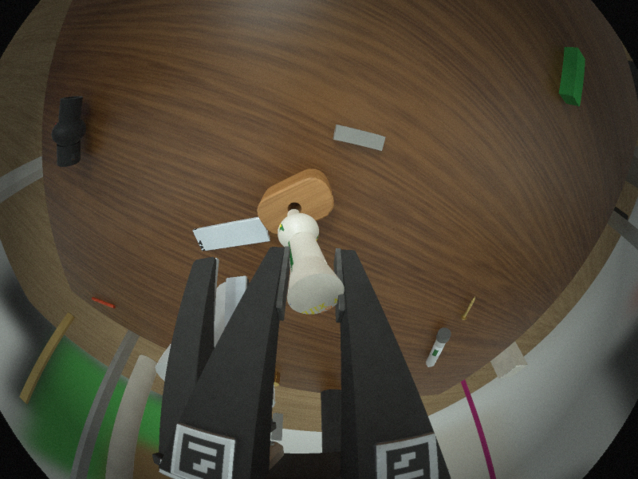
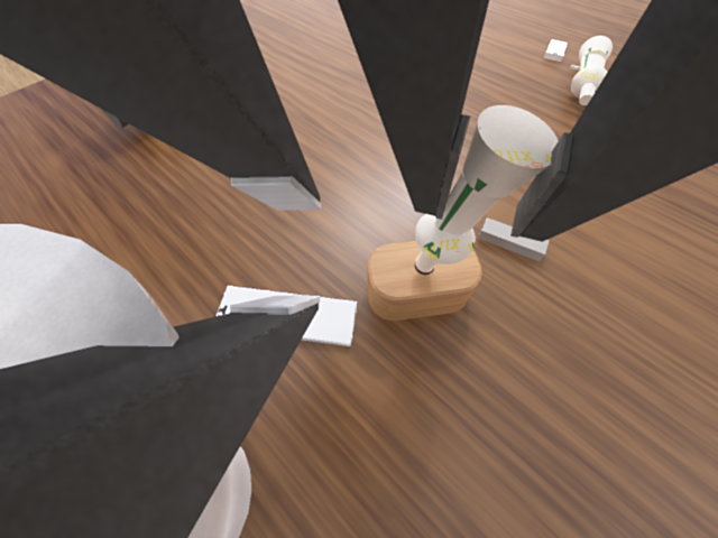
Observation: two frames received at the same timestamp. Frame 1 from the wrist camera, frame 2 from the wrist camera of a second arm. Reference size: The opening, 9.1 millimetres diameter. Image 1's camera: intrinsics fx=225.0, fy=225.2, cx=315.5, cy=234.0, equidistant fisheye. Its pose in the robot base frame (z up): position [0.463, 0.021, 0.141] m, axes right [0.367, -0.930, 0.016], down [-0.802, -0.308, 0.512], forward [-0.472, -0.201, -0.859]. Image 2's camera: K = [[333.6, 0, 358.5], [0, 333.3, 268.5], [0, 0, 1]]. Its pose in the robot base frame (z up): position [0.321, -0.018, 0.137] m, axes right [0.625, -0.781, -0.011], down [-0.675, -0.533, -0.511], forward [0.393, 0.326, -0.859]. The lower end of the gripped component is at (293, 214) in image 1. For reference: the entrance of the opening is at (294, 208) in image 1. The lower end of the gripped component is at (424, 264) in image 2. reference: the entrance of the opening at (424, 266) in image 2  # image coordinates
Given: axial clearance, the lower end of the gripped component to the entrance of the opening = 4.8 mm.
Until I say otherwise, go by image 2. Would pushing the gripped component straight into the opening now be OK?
Not yet. Tilt the gripped component's back end 11° left, pivoting on its tip. Move the gripped component 2 mm away from the camera. Then push it straight in.
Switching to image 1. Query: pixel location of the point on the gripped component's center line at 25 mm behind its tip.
(298, 234)
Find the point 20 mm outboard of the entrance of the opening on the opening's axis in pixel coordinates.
(292, 222)
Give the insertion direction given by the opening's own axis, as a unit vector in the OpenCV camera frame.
[-0.02, -0.51, 0.86]
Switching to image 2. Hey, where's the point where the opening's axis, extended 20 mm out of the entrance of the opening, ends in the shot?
(432, 240)
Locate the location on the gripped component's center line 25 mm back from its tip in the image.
(446, 233)
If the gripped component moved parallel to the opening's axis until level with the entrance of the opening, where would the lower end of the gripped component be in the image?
(422, 269)
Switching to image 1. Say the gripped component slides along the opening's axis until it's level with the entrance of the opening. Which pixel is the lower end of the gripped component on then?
(294, 211)
